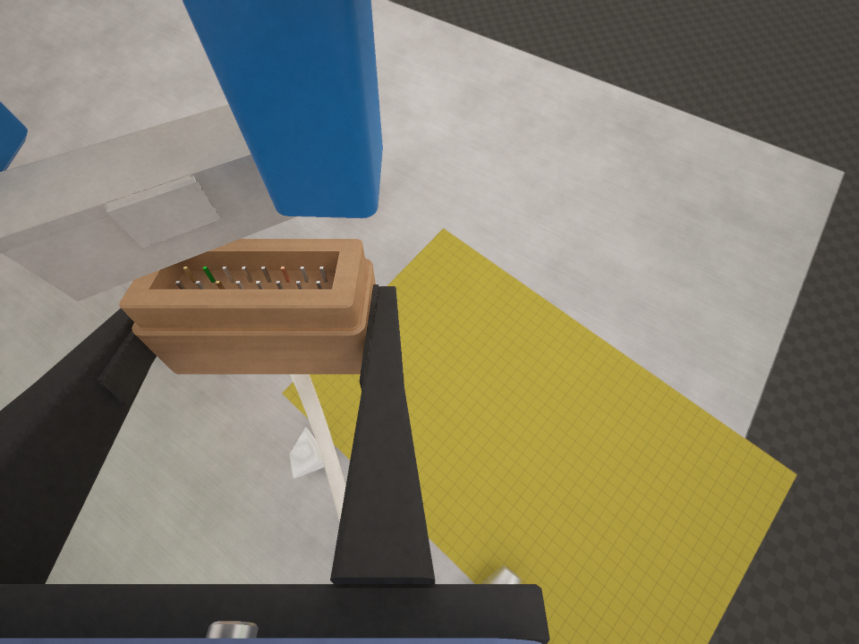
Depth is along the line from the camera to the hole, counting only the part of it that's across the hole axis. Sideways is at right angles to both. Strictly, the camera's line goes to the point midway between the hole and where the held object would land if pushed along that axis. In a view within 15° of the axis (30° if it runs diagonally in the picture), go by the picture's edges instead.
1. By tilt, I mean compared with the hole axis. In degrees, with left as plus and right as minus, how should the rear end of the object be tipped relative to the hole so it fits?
-5°
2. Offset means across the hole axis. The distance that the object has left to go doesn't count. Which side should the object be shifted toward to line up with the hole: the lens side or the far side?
the far side
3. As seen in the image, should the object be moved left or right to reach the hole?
Right
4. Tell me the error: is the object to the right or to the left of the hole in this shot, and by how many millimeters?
To the left, 5.1 millimeters
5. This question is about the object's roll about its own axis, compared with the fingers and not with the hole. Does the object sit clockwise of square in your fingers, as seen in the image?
No
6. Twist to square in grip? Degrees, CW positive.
+30°
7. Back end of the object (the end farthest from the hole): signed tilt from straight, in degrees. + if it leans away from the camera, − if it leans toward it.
-11°
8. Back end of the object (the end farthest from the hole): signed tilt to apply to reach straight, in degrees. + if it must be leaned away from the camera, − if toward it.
11°
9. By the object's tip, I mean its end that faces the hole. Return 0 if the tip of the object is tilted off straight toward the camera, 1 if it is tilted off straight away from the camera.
1
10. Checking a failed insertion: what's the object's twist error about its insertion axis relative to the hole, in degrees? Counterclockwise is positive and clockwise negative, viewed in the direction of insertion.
30°
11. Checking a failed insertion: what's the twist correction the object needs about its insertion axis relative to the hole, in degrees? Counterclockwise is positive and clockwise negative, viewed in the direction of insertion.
-30°
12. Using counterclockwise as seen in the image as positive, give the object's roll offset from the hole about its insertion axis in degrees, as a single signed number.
30
